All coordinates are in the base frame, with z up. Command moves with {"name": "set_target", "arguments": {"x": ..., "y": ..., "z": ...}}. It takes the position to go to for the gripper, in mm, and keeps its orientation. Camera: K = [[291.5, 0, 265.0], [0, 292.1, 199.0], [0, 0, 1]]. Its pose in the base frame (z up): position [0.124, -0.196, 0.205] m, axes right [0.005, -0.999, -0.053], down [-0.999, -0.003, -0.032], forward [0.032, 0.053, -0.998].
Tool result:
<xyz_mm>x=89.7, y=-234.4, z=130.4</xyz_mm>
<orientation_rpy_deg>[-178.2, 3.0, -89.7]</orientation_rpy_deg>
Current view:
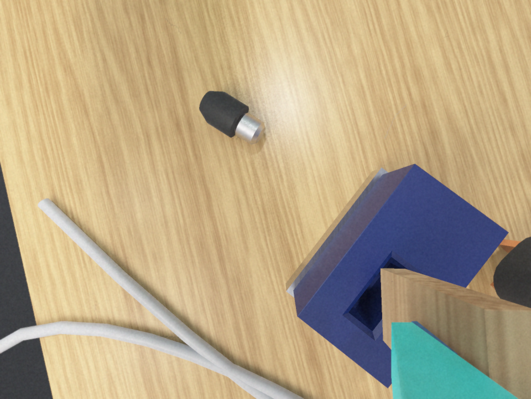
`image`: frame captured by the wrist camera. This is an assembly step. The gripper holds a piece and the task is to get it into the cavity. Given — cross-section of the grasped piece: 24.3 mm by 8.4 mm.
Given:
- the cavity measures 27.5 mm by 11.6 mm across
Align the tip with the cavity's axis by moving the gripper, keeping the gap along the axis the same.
{"name": "set_target", "arguments": {"x": 89.7, "y": -234.4, "z": 130.4}}

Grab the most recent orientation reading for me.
[-178.2, 3.0, -89.7]

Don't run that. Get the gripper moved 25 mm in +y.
{"name": "set_target", "arguments": {"x": 89.7, "y": -209.4, "z": 130.4}}
